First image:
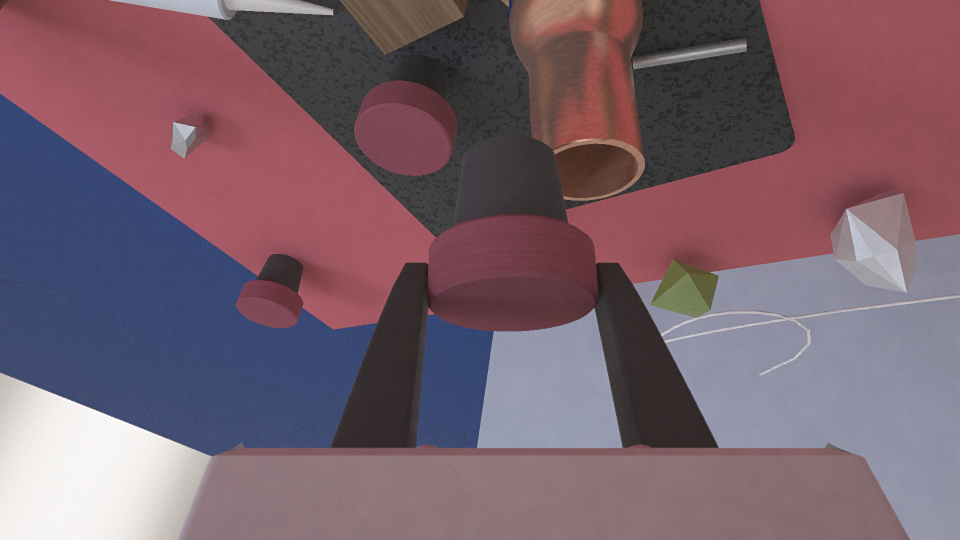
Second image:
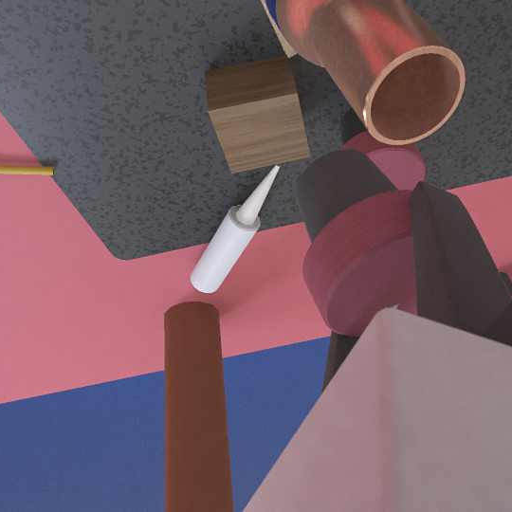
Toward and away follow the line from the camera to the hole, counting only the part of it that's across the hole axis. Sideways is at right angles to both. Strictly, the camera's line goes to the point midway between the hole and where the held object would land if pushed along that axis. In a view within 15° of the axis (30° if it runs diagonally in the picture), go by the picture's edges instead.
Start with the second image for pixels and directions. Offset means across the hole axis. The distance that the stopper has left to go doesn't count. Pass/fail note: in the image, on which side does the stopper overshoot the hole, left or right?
Left

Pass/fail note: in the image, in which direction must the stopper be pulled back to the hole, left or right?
Right

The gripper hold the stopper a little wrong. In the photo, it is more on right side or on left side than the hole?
Left side
